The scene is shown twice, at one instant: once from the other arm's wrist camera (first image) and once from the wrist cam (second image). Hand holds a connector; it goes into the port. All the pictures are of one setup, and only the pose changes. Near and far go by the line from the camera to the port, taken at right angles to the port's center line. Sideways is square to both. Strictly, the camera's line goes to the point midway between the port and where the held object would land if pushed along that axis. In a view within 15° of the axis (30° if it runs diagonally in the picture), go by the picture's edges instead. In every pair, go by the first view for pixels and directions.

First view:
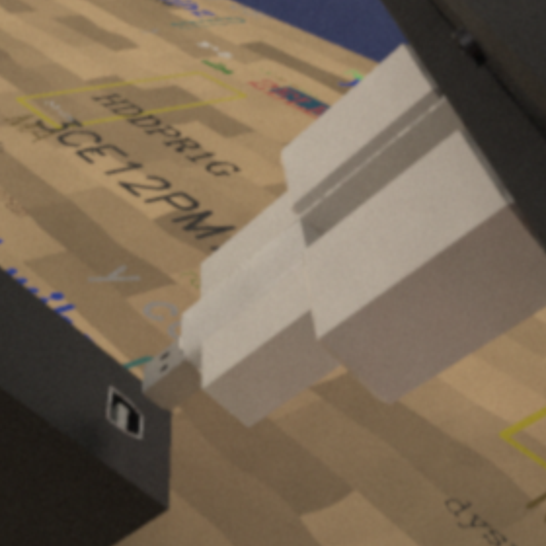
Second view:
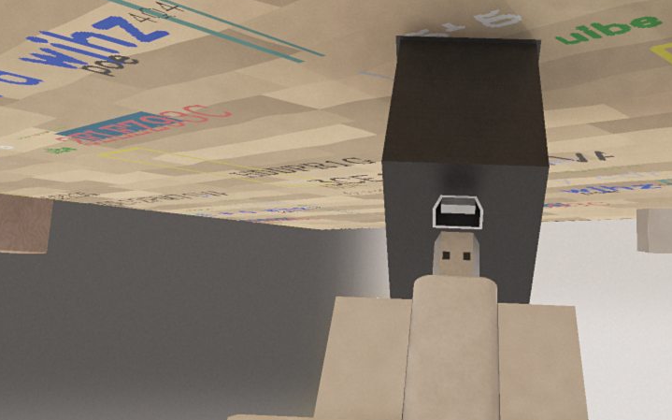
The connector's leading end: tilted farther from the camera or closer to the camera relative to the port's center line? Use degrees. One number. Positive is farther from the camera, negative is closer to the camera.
0
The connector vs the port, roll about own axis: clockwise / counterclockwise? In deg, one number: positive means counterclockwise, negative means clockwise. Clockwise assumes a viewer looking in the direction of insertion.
0
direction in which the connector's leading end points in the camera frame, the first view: [-0.69, 0.52, 0.51]

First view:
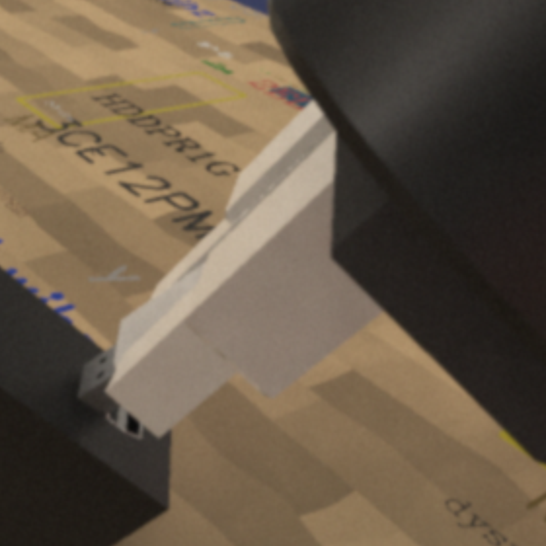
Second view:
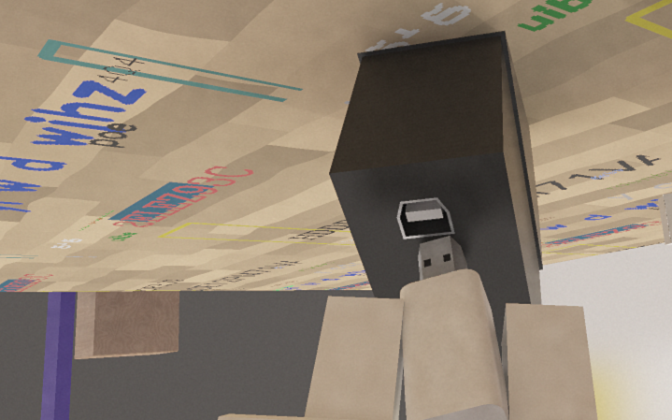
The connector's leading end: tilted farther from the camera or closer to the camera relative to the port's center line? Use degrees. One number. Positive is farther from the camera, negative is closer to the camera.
7
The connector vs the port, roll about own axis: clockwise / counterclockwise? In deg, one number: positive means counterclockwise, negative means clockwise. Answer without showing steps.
5
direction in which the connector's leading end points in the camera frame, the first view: [-0.70, 0.40, 0.60]

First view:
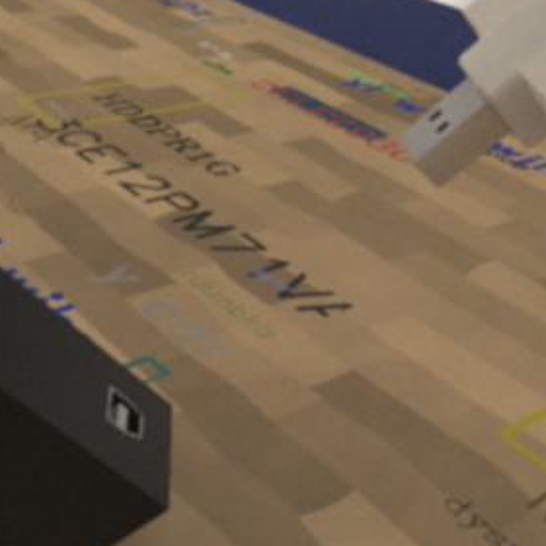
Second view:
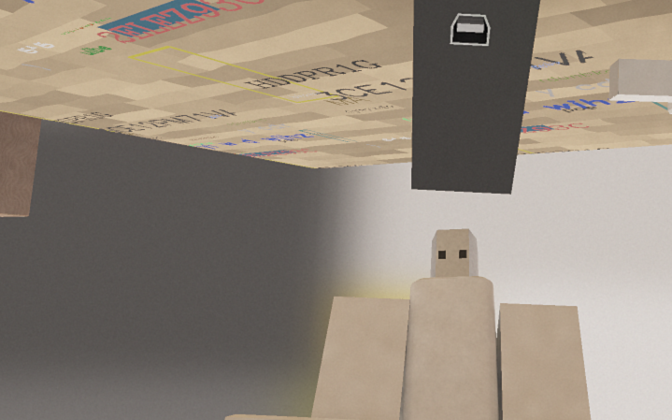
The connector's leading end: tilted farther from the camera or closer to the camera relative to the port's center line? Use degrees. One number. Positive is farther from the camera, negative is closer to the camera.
1
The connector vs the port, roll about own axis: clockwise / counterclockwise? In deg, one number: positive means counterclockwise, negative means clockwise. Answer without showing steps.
7
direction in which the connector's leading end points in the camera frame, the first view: [-0.66, 0.53, 0.53]

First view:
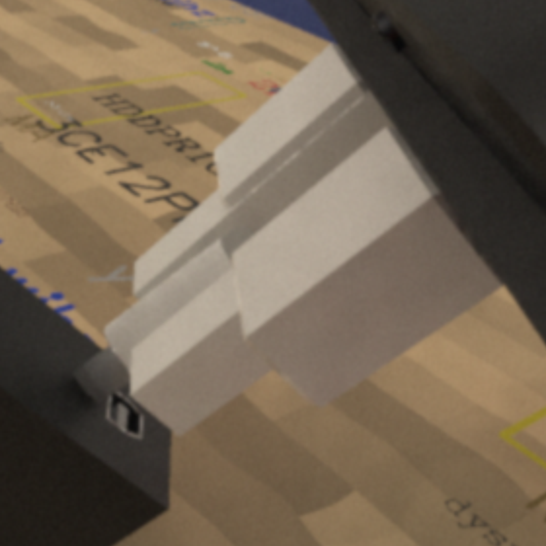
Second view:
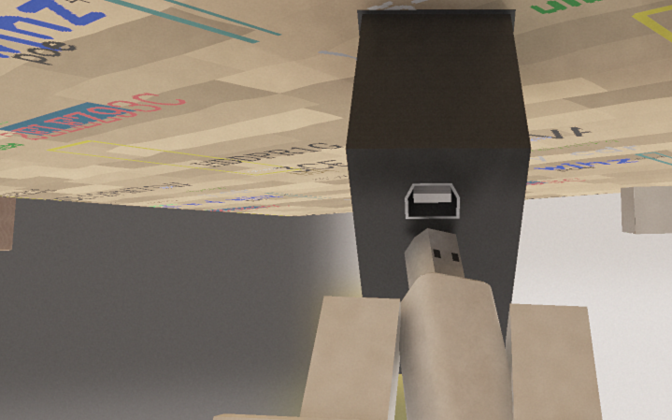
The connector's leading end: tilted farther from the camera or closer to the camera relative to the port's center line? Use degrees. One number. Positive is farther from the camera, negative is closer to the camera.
7
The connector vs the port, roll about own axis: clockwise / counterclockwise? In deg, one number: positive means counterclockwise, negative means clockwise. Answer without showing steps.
-25
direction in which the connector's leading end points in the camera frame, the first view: [-0.67, 0.43, 0.60]

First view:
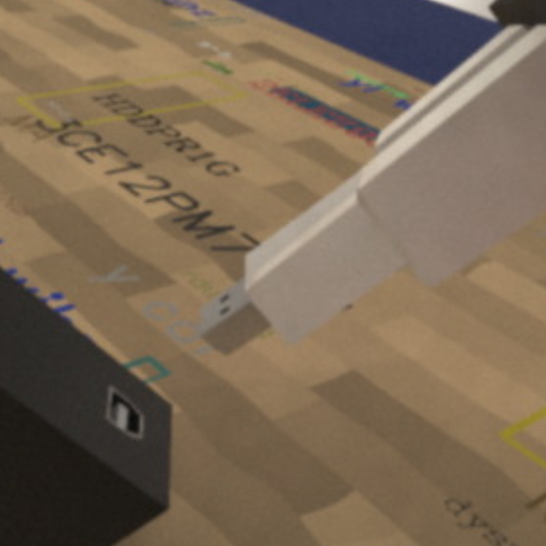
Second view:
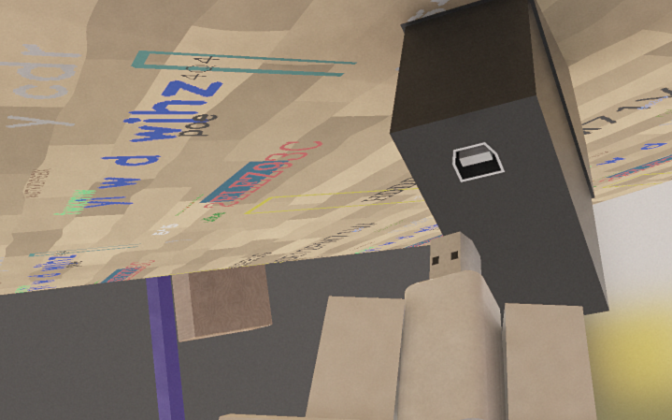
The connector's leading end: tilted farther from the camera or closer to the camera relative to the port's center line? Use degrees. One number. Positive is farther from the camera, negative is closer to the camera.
1
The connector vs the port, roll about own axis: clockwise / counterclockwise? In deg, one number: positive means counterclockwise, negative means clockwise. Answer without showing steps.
2
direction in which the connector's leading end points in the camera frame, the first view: [-0.71, 0.47, 0.52]
